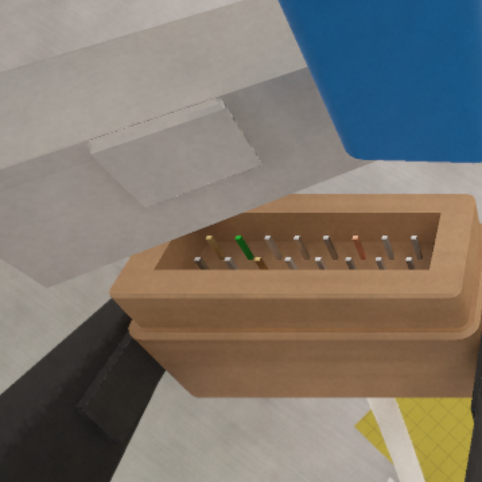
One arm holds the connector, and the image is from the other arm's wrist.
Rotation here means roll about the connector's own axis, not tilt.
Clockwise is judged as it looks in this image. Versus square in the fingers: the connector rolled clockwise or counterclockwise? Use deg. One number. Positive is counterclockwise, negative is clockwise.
+30

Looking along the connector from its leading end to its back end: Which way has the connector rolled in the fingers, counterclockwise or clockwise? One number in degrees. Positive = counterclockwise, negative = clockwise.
-30

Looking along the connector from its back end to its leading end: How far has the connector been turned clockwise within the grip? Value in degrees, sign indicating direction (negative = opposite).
-30

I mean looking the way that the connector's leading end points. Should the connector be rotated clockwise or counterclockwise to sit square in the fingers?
Clockwise
